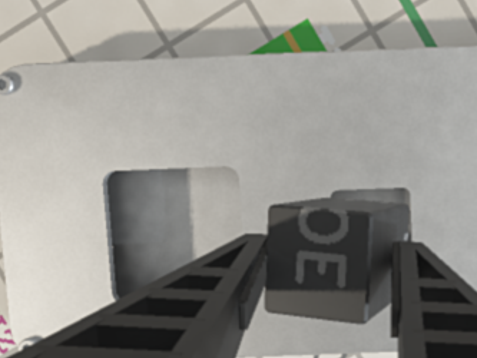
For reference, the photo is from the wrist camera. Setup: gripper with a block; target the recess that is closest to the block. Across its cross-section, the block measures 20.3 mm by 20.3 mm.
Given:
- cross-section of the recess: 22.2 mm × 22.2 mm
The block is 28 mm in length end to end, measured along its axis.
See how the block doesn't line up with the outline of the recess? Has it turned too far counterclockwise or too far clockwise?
clockwise
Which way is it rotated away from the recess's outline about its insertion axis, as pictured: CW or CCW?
CW
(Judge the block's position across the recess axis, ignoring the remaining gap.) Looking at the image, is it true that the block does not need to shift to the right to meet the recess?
No
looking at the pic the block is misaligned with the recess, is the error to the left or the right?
to the left
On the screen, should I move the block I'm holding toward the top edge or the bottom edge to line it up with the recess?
bottom
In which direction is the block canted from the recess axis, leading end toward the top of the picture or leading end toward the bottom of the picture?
down
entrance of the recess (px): [371, 228]
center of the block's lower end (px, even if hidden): [363, 245]
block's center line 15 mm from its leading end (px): [340, 254]
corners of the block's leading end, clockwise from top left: [324, 199], [407, 205], [402, 293], [320, 283]
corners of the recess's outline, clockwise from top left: [329, 190], [410, 187], [413, 266], [333, 269]
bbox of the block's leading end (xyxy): [320, 199, 407, 293]
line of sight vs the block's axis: 19 degrees
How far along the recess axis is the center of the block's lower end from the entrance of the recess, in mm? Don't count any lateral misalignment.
Unclear from nearly end-on: about 29 to 48 mm. A look from the side would settle it.
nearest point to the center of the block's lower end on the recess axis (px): [367, 252]
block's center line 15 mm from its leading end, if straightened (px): [360, 258]
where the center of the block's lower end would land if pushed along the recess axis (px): [368, 222]
